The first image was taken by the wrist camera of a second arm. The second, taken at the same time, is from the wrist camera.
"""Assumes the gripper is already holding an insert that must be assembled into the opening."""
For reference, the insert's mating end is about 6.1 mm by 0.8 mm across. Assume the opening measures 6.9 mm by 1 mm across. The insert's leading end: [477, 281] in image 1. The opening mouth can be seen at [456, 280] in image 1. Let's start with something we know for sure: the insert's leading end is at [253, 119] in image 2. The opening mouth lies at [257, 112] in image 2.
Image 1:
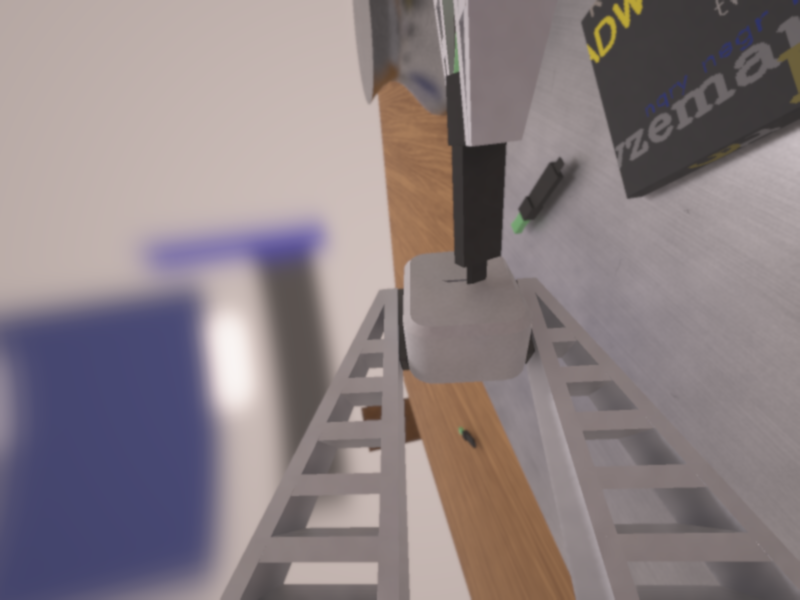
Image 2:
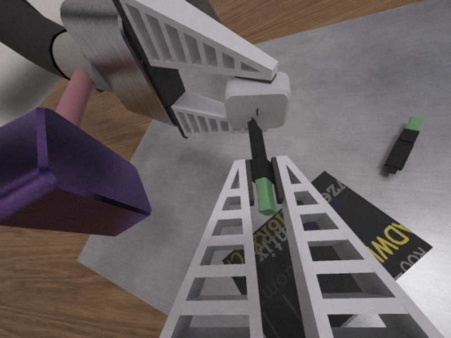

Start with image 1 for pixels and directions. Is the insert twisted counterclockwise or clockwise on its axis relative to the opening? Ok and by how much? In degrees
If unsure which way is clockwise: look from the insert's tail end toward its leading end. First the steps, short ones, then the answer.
Across its leading end, its midline runs from [467, 284] to [487, 278]
Matched to the opening, that would run from [465, 282] to [490, 280]
So it's rolled about 29° counterclockwise
Final answer: 29 degrees counterclockwise
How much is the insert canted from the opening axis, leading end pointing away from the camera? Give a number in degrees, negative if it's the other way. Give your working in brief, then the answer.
Leading end at [477, 281]
20 mm back along its center line: [478, 194]
If it were straight, that would be at [481, 198]
The difference has a component of 4.6 px farther from the camera
At about 1.65 px/mm, that's 4.6 / 1.65 = 2.8 mm
Its tail end leans asin(2.8 / 20) = 8° that way, so its leading end points closer to the camera
Final answer: -8
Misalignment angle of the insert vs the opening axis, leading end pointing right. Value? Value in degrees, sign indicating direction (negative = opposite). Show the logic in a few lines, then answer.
Leading end at [477, 281]
20 mm back along its center line: [478, 194]
If it were straight, that would be at [481, 198]
The difference has a component of 2.6 px left
At about 5.03 px/mm, that's 2.6 / 5.03 = 0.5 mm
Its tail end leans asin(0.5 / 20) = 1° that way, so its leading end points right
Final answer: +1
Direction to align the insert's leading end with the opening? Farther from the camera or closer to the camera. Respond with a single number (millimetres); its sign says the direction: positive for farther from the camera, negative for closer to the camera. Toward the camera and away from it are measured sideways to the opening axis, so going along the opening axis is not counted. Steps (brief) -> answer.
Image 1: leading end at [477, 281], opening at [456, 280]
Image 2: leading end at [253, 119], opening at [257, 112]
Let g be the gap along the axis, d the offset away from image 1's camera, and s the offset to the right in image 1
s ≈ 5.1 mm
In image 1 it looks -0.3 mm out along the axis: 0.84 g + 0.55 d - 0.02 s = -0.3
In image 2 it looks -1.8 mm across the axis (right is positive): 0.99 d - 0.14 s = -1.8
Solving: g = 0.5 mm, d = -1.1 mm
Final answer: +1.1
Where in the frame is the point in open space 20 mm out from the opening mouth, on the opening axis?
[456, 200]
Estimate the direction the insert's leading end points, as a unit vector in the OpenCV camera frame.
[0.11, 0.88, 0.47]
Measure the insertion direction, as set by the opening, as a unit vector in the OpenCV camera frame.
[0.11, 0.80, 0.59]
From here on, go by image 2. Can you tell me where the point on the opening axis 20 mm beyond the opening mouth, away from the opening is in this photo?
[256, 139]
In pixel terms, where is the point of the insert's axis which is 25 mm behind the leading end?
[259, 153]
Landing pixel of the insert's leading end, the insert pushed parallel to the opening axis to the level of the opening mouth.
[253, 119]
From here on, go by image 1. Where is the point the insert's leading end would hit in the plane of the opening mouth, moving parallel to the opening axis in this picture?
[477, 283]
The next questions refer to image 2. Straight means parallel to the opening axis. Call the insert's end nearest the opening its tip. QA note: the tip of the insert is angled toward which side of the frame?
Left
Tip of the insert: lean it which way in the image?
Right
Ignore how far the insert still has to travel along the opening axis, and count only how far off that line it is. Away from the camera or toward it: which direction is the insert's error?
Away from the camera.
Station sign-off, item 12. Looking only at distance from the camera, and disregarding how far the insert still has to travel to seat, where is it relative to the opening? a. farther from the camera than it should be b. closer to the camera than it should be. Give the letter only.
a
